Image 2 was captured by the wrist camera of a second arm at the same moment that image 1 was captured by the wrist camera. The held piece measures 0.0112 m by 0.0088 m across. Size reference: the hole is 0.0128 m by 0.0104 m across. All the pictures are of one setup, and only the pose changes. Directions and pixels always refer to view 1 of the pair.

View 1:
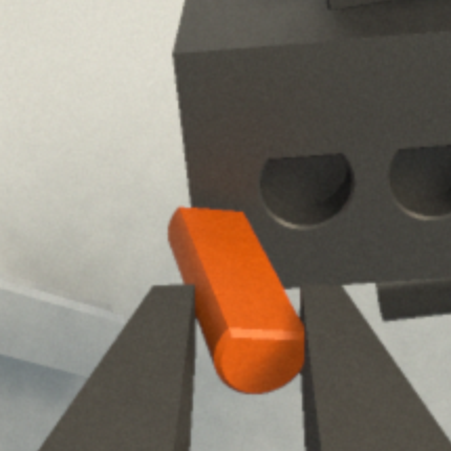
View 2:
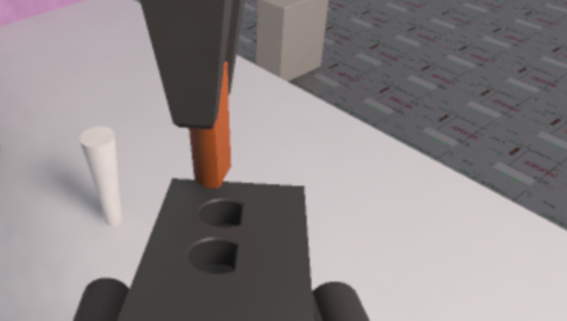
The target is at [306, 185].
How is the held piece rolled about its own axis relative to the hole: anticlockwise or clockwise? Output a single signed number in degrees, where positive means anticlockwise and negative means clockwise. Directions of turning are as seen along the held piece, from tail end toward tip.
-16.3
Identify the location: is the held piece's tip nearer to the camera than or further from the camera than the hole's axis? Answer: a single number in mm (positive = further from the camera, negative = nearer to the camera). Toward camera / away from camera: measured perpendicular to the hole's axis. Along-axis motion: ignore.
5
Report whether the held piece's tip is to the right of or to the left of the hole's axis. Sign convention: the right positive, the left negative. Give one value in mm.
-14
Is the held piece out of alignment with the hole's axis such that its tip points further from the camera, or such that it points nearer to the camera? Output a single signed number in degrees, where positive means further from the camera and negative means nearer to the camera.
-1.4
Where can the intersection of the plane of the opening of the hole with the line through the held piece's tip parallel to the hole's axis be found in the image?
[206, 220]

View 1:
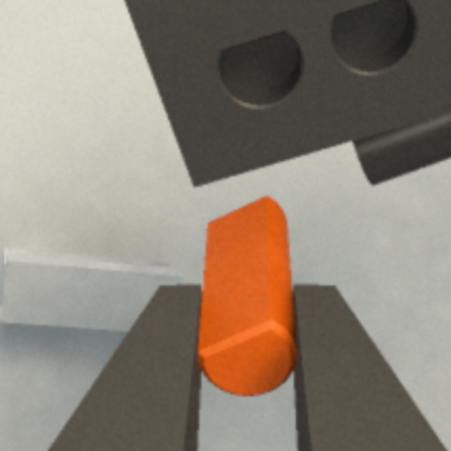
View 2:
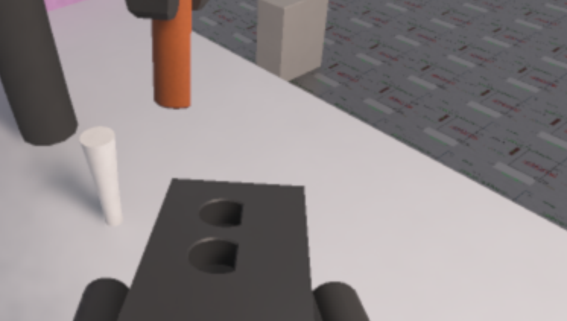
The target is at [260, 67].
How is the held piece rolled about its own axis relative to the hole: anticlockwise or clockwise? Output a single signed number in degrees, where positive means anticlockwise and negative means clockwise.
10.2
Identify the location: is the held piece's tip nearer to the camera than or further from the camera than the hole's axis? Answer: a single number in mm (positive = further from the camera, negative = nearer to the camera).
14
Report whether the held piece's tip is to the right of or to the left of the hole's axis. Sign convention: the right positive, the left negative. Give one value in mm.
-4
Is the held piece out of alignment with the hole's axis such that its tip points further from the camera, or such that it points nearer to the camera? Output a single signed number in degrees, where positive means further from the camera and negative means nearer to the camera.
0.2
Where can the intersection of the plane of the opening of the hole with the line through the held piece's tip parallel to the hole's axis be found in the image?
[242, 151]

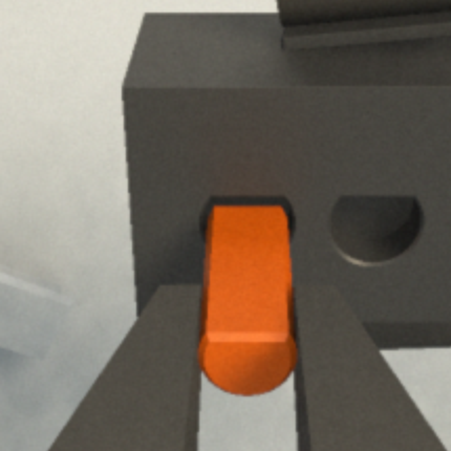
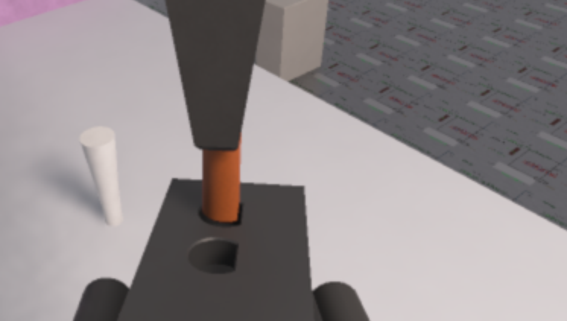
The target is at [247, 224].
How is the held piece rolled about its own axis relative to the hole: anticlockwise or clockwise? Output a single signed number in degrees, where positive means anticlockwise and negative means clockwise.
0.0
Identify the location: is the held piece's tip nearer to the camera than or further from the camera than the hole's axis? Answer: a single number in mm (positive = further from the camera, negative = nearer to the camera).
0
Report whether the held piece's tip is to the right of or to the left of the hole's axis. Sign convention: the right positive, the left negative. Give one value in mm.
0
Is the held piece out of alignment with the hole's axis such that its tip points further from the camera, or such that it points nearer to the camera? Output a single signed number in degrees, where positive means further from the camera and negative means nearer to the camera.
0.0
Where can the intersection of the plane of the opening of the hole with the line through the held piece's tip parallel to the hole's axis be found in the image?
[247, 224]

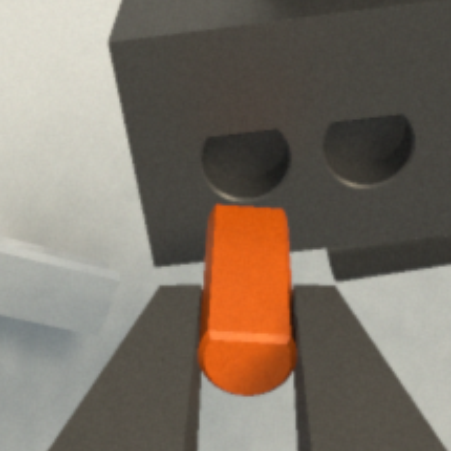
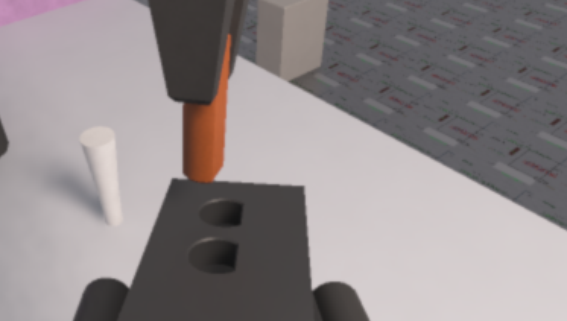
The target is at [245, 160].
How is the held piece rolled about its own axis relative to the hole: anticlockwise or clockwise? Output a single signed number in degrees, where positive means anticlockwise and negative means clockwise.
-11.3
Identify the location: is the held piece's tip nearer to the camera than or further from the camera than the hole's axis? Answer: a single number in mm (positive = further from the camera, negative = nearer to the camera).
5
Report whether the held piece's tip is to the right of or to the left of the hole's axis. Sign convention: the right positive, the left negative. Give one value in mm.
0
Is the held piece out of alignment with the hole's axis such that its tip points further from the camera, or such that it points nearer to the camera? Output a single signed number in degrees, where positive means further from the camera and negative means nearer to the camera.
1.7
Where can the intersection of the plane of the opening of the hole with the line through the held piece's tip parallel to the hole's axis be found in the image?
[247, 191]

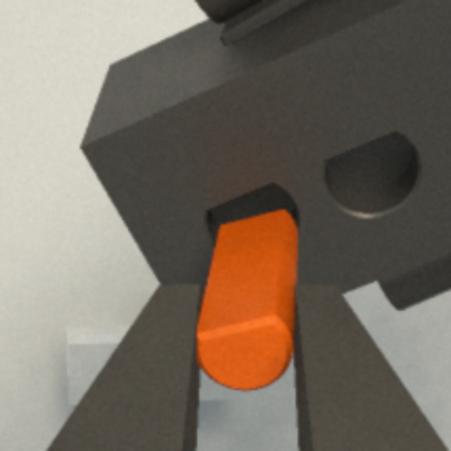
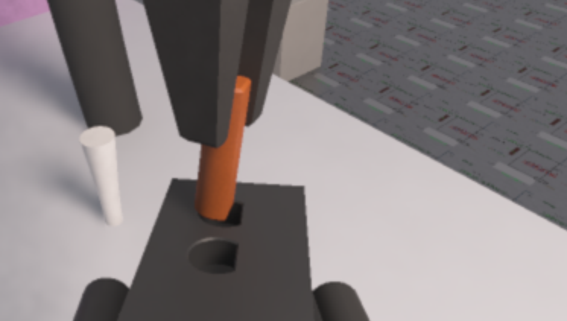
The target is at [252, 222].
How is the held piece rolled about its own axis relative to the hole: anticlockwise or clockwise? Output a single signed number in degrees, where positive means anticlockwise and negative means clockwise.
-7.8
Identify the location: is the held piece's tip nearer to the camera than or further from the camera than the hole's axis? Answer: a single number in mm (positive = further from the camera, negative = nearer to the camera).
2
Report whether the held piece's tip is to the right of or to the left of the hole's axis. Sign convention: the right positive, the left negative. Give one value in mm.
1
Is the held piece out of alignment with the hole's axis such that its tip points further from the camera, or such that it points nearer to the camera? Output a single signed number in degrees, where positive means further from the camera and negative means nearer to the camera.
4.7
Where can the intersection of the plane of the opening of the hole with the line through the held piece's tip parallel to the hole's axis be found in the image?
[258, 234]
